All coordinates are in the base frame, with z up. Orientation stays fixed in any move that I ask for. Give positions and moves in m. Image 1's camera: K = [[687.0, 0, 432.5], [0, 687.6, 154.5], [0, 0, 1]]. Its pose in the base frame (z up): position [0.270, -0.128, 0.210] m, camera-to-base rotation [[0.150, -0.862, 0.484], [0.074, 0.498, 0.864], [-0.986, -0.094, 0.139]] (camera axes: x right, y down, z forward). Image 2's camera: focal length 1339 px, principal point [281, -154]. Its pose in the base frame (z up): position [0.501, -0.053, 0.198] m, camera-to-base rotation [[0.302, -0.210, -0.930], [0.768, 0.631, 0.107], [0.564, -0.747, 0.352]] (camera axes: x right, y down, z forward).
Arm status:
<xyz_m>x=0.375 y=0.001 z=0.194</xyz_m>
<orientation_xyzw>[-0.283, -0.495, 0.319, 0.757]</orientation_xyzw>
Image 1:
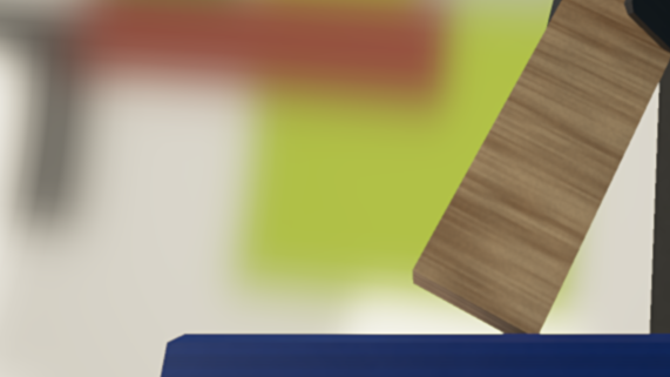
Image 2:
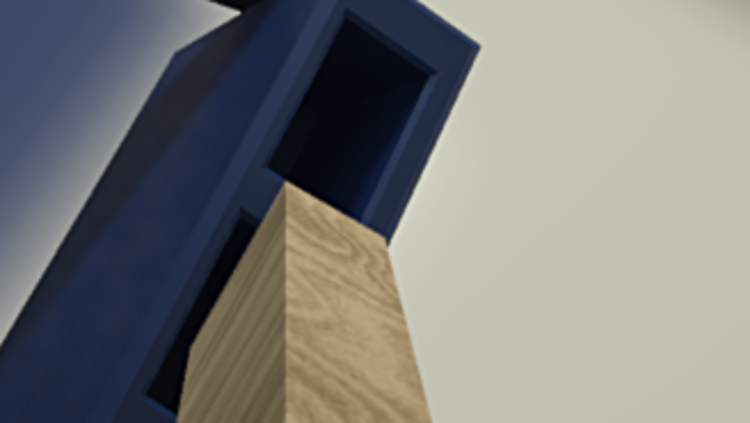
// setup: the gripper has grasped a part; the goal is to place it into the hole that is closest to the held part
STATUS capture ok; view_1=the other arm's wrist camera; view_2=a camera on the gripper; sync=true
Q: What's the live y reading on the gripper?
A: 0.001

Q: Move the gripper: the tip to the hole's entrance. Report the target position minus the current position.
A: x=-0.007 y=0.000 z=-0.008
